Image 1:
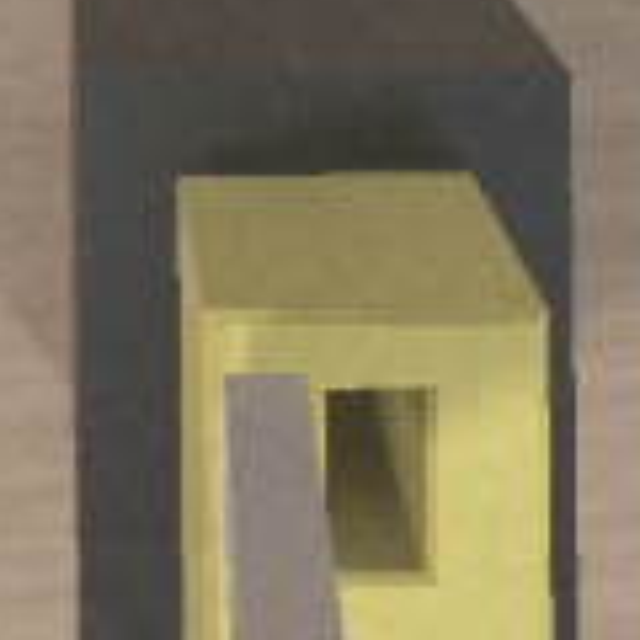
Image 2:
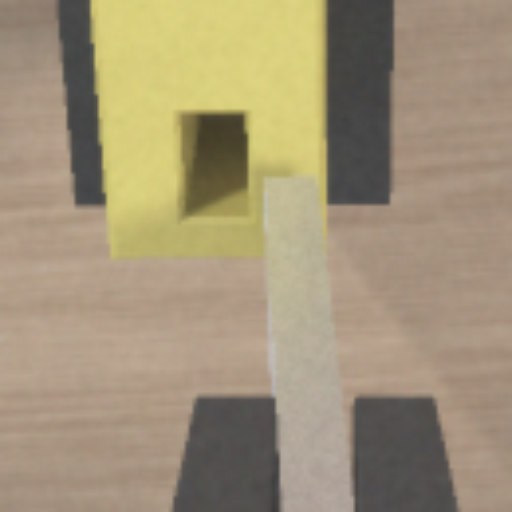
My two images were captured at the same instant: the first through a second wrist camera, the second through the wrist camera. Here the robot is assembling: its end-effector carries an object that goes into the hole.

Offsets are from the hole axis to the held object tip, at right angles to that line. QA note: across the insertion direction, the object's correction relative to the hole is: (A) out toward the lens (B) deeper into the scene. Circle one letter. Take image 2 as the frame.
A
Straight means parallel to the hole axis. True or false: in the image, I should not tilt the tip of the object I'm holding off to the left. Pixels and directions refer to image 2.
True
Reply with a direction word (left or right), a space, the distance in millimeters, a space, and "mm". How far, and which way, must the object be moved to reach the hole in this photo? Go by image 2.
left 9.6 mm
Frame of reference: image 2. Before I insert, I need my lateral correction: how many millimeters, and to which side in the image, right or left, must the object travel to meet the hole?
9.6 mm, left
